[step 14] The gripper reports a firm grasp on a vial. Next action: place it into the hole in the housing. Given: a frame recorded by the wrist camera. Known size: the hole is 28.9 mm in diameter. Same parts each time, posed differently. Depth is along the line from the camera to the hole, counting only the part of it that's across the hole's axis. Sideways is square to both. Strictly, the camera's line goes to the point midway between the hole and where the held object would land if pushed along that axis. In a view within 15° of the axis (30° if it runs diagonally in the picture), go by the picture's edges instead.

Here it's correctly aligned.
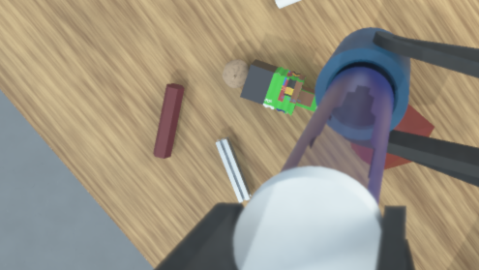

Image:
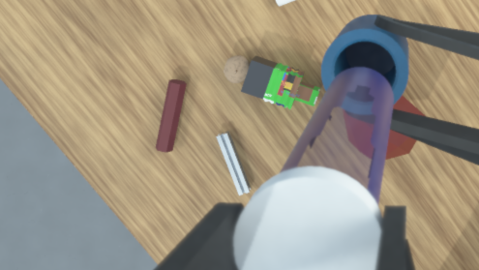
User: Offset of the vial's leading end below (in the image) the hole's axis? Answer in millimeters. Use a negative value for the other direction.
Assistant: 6

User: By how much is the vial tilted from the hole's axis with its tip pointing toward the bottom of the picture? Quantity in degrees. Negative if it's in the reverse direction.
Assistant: -1
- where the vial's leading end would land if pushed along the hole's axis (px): [365, 83]

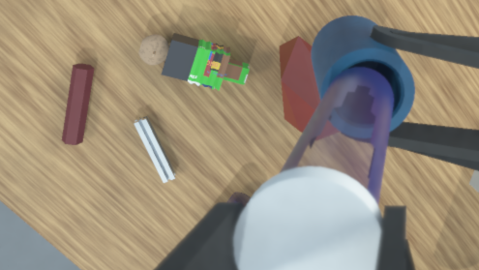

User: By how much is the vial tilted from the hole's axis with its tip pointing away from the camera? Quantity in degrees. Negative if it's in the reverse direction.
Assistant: 10
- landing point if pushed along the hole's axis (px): [359, 96]

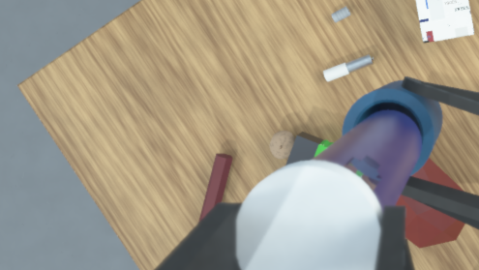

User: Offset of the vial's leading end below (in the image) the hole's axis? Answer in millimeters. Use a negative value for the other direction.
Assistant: 2

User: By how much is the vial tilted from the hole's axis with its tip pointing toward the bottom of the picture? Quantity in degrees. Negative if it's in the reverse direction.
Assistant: -1
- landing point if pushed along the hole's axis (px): [392, 139]

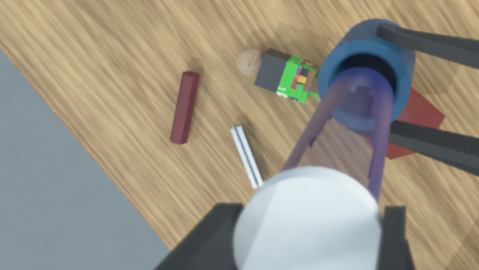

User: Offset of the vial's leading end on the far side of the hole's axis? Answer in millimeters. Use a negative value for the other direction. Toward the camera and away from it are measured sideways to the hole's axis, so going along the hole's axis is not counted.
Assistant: 3

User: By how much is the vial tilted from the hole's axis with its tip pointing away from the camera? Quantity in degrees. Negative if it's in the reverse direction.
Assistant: 2
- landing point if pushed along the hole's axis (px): [363, 92]

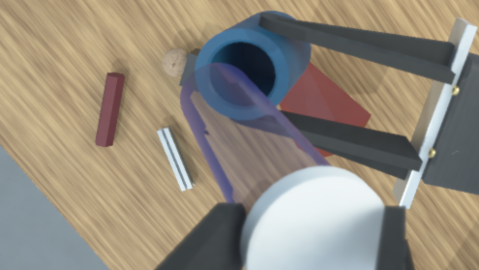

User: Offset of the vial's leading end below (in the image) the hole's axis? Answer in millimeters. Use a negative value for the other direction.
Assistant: 4

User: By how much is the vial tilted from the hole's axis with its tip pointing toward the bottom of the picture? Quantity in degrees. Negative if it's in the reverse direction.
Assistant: -2
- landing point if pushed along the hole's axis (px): [232, 82]

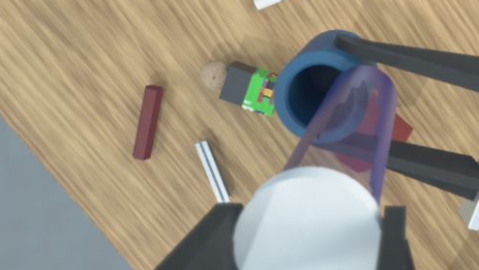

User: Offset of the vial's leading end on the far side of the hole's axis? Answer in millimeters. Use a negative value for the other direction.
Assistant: -9

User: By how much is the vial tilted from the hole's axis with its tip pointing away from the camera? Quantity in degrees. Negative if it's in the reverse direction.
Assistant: -1
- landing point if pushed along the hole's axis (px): [365, 94]
